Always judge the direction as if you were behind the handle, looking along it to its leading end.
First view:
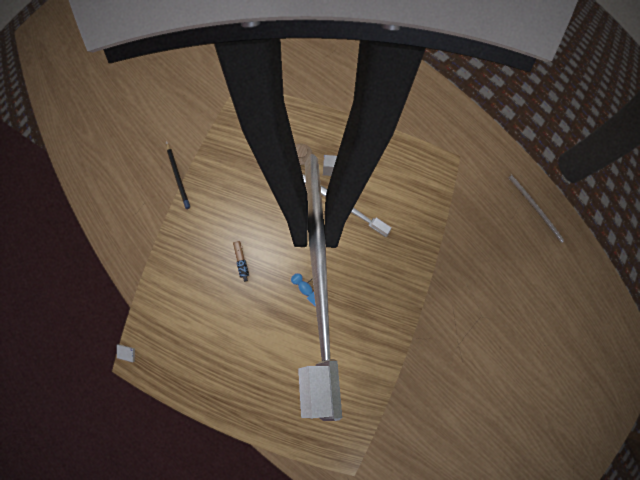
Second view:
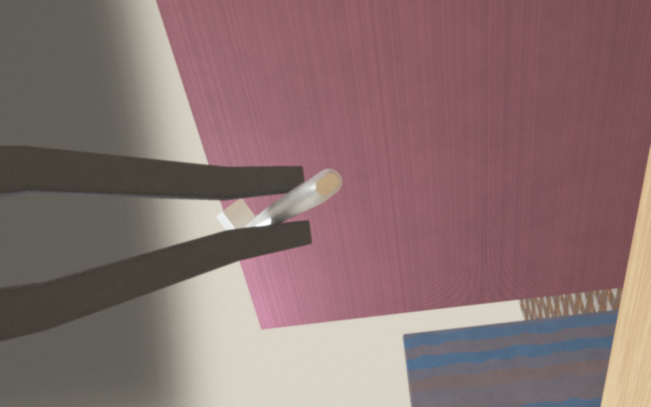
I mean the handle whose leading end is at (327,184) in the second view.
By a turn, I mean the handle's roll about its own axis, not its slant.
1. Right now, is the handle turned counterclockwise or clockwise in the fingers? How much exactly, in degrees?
30 degrees clockwise
